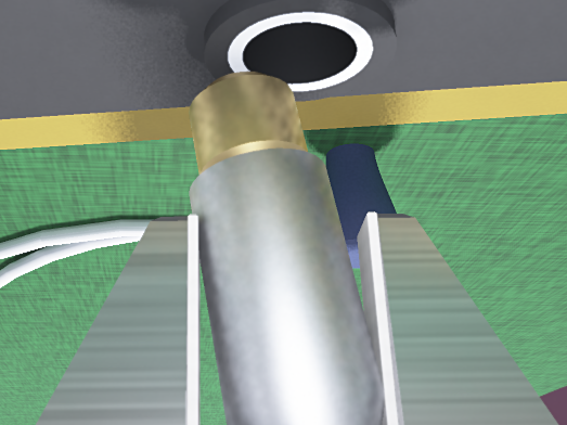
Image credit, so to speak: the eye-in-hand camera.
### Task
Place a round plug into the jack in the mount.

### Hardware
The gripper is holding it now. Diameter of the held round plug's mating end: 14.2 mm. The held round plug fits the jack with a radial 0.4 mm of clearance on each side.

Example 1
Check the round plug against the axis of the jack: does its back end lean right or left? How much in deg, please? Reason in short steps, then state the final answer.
Tip at (238, 93)
30 mm back along its center line: (283, 305)
If it were straight, that would be at (244, 314)
The difference has a component of 39.7 px right
At about 8.57 px/mm, that's 39.7 / 8.57 = 4.6 mm
Its back end leans asin(4.6 / 30) = 9° that way, so its tip points left
Answer: 9 deg right
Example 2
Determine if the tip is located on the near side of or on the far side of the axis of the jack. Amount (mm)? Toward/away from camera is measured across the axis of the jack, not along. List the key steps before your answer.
Tip at (238, 93), jack at (299, 54)
Gap along the axis ≈ 2.4 mm
Pushed straight in, it lands at (238, 77)
Its miss has a component of 19.9 px to the far side
Scale that way ≈ 4.0 px/mm
Offset = 19.9 / 4.0 = 5.0 mm
Answer: 5.0 mm to the far side
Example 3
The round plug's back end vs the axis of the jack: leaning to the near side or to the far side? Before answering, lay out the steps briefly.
If it were straight, the round plug would be seen about 60° from end-on
It's seen about 56° from end-on
Its back end leans 60 - 56 = 4° to the near side, so its tip points to the far side
Answer: Near side
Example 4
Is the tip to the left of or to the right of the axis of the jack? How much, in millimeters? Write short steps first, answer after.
Tip at (238, 93), jack at (299, 54)
Gap along the axis ≈ 2.4 mm
Pushed straight in, it lands at (238, 77)
Its miss has a component of 62.3 px left
Scale that way ≈ 7.59 px/mm
Offset = 62.3 / 7.59 = 8.2 mm
Answer: 8.2 mm left
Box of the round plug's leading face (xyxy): [202, 71, 274, 114]
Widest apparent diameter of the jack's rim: 116 px
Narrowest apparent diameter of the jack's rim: 62 px
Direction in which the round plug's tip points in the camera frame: [-0.16, -0.86, 0.49]
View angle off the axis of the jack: 58 deg
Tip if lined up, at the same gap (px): (300, 70)
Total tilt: 10 deg
